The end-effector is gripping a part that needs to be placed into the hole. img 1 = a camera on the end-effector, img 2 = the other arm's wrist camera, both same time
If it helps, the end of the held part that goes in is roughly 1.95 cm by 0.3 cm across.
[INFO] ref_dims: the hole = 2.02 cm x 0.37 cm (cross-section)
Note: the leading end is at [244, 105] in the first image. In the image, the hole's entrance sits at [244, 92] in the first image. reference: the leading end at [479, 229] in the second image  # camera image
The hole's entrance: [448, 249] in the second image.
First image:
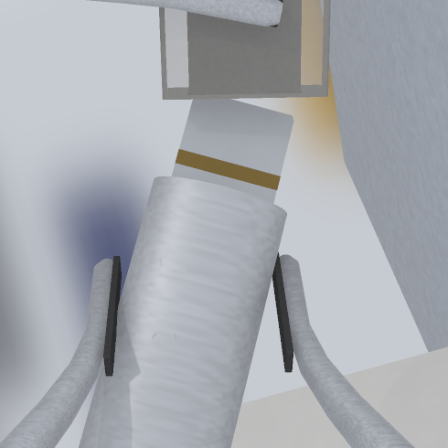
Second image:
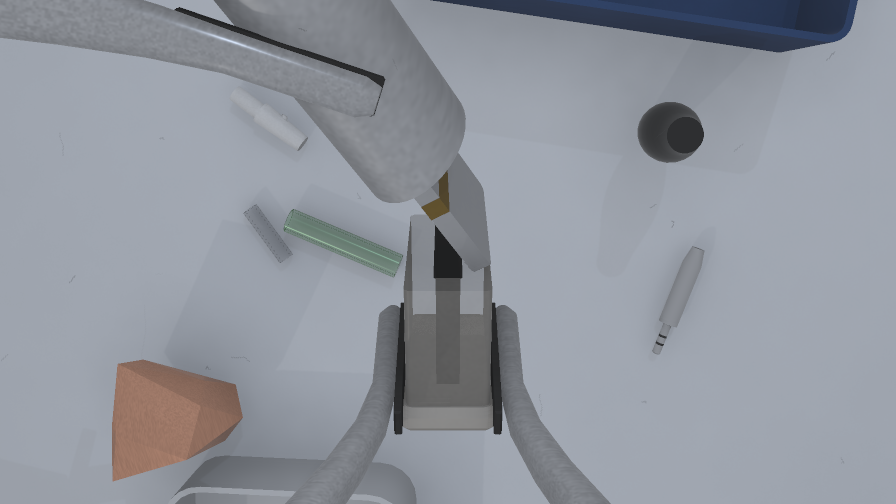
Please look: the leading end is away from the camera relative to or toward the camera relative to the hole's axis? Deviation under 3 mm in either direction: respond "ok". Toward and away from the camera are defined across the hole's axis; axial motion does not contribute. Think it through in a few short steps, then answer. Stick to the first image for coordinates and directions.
The first image: leading end at [244, 105], hole at [244, 92]
The second image: leading end at [479, 229], hole at [448, 249]
Let g be the gap along the axis, d the offset away from the first image's camera, and s the offset to the right in the first image
s ≈ 0.0 mm
In the first image it looks 2.5 mm out along the axis: 0.98 g - 0.17 d = 2.5
In the second image it looks 4.9 mm across the axis (right is positive): 1.0 d - 0.02 s = 4.9
Solving: g = 3.4 mm, d = 4.9 mm
So: away
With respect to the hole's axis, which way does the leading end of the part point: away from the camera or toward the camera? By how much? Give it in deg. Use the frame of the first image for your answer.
away, 32 degrees
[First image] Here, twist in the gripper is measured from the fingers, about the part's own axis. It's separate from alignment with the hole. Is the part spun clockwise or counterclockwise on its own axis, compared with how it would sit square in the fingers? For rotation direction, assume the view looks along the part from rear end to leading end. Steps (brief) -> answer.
Across its leading end, its midline runs from [197, 92] to [291, 118]
Square in the fingers, that would run from [197, 94] to [291, 116]
So it's rolled about 4° clockwise
So: clockwise
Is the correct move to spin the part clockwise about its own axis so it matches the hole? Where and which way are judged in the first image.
no
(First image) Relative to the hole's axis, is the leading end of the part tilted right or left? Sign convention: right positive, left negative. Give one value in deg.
+14
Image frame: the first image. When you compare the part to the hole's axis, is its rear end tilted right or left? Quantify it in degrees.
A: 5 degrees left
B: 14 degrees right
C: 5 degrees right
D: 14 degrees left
D
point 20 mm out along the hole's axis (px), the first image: [245, 195]
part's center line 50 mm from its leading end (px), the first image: [177, 362]
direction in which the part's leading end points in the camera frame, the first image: [0.25, -0.94, 0.21]
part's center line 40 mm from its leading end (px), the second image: [329, 29]
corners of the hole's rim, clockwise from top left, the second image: [437, 224], [458, 224], [460, 276], [435, 276]
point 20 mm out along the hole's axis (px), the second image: [448, 127]
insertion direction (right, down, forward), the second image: [0.00, 0.91, 0.41]
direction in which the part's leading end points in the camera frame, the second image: [0.51, 0.64, 0.57]
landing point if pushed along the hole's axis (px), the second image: [478, 249]
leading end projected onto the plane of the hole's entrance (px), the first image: [244, 87]
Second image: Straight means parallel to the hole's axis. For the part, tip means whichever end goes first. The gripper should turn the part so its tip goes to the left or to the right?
So the tip goes to the left.
